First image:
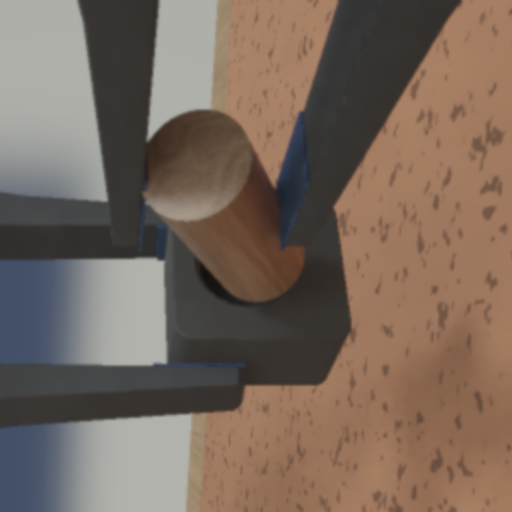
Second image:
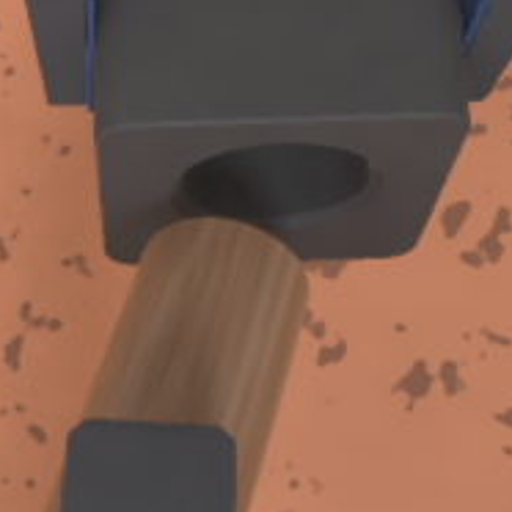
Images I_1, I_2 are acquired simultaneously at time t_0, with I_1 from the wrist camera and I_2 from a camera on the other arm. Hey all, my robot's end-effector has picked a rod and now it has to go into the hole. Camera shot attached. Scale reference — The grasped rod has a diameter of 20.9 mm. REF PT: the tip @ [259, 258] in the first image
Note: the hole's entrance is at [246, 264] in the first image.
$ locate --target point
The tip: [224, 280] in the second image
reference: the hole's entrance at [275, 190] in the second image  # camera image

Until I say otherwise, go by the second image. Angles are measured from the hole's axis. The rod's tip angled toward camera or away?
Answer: away
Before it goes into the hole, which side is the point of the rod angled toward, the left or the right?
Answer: It's angled toward the right.
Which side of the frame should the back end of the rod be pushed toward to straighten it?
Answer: Right
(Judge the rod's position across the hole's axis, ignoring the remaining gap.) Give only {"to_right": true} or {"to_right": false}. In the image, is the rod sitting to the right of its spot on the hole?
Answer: {"to_right": false}
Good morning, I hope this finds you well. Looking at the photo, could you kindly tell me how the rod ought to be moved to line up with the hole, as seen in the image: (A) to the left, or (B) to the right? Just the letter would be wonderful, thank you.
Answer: B
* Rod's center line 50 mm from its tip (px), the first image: [204, 180]
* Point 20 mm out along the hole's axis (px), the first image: [259, 213]
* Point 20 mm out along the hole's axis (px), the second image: [282, 344]
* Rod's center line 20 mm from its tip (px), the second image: [182, 405]
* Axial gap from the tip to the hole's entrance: 11.3 mm
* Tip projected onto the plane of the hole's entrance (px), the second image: [221, 195]
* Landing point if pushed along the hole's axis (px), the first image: [251, 285]
